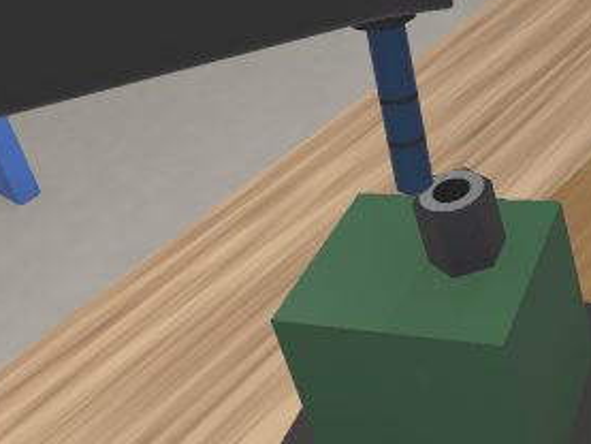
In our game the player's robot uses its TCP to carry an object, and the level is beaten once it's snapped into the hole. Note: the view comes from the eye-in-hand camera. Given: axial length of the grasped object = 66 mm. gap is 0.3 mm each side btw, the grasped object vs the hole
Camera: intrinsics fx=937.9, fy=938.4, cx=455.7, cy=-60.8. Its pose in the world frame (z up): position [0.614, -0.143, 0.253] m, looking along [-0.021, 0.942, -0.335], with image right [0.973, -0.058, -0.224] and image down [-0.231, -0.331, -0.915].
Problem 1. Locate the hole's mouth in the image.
(451, 190)
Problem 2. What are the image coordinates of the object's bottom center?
(415, 189)
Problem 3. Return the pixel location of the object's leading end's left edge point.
(402, 191)
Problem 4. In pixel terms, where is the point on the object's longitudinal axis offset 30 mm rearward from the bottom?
(384, 18)
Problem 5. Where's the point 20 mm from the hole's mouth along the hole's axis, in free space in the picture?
(424, 91)
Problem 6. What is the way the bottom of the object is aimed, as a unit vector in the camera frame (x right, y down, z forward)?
[0.16, 0.96, 0.24]
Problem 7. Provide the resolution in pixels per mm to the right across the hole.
5.8
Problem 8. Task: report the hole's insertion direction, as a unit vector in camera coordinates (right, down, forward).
[0.22, 0.92, 0.34]
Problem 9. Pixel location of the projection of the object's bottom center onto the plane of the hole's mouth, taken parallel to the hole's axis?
(424, 220)
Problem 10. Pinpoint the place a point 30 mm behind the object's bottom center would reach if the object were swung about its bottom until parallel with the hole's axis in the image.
(369, 28)
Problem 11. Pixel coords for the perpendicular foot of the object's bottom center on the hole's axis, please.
(442, 159)
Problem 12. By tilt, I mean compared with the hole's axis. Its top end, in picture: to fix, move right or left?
left
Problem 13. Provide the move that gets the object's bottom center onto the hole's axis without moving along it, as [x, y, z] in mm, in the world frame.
[4.9, 6.7, 0.0]
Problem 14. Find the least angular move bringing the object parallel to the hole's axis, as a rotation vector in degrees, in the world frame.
[6, -4, 0]
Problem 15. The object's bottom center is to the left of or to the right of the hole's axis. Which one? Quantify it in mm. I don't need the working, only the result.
left, 6 mm
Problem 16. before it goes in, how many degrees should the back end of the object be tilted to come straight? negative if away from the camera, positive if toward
+5°
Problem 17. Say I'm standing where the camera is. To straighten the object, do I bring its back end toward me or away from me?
Toward
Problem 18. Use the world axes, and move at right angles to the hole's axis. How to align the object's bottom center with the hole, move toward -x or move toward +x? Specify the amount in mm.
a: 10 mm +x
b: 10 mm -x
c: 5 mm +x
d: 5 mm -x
c
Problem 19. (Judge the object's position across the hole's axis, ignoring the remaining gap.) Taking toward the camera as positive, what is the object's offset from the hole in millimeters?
6 mm
